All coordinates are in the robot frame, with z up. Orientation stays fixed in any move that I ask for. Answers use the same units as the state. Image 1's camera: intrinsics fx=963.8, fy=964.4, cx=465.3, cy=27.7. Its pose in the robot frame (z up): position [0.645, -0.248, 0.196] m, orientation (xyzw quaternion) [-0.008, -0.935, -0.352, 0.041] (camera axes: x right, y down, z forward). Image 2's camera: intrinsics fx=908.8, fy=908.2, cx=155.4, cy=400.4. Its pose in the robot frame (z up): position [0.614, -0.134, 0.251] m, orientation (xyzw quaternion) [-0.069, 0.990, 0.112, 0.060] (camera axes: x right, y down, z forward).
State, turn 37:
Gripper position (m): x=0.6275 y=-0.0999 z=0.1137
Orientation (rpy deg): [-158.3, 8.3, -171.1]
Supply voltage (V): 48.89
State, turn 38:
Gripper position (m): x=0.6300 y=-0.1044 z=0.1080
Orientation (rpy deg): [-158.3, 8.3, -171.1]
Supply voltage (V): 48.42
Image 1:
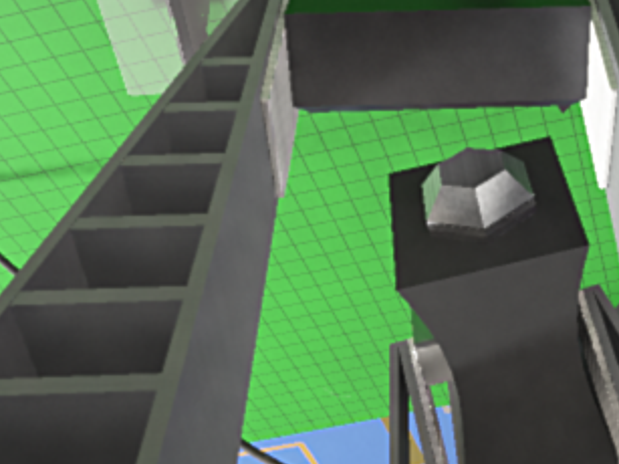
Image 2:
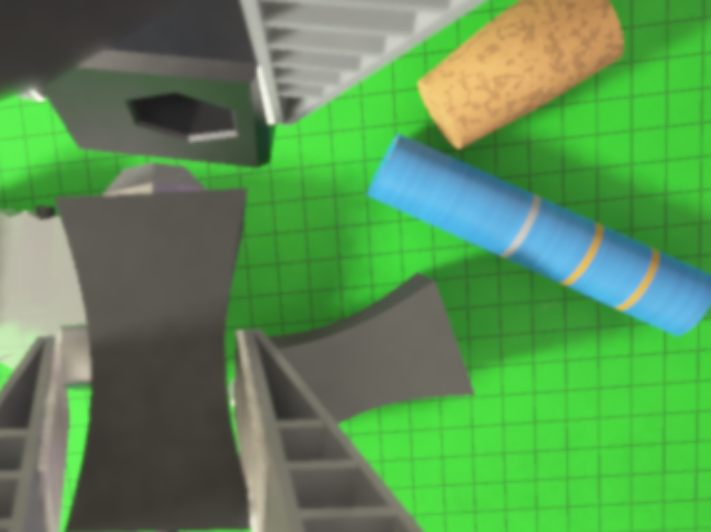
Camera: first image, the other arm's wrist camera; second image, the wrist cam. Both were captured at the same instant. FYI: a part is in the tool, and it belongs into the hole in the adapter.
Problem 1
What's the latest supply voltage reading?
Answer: 48.42 V
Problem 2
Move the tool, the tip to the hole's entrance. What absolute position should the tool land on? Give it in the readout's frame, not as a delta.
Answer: x=0.6283 y=-0.1143 z=0.0940
